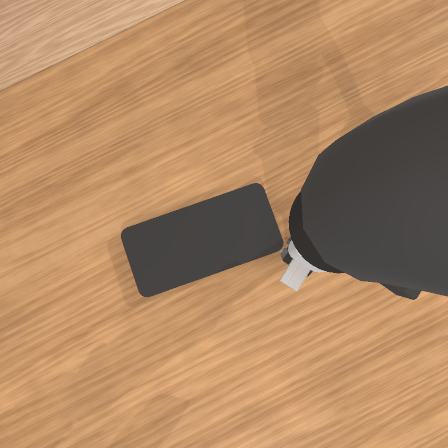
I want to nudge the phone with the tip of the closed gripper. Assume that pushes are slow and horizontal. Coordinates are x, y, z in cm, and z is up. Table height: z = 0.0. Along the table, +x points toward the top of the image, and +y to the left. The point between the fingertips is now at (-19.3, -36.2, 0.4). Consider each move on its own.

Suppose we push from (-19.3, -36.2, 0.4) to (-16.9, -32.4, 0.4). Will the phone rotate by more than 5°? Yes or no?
Yes

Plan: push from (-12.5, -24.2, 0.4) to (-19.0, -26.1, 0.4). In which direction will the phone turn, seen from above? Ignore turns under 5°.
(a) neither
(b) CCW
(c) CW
b

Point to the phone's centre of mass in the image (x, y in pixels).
(202, 239)

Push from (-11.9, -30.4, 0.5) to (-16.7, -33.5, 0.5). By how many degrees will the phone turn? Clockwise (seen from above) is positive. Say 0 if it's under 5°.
26

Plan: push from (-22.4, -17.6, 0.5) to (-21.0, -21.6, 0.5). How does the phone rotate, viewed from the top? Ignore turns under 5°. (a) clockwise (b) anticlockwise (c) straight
c

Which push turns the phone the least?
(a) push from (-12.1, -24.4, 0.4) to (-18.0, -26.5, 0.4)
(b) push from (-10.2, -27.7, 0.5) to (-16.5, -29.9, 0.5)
(a)

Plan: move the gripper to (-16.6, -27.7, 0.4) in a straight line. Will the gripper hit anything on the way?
Yes

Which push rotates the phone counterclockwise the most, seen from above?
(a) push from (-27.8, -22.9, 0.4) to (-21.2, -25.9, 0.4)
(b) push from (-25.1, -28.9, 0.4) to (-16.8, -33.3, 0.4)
(b)

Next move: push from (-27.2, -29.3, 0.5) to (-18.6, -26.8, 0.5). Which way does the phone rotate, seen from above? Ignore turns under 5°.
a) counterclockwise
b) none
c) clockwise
b

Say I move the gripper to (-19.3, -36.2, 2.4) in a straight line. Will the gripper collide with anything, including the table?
No

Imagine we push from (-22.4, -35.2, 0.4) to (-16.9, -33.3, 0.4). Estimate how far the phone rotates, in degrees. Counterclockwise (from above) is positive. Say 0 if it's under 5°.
23

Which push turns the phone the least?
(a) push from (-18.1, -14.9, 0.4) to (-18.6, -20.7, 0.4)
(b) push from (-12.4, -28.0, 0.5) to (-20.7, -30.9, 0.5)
(a)

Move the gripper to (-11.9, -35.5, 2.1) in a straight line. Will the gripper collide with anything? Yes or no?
No

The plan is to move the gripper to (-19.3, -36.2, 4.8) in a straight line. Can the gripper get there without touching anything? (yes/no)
yes
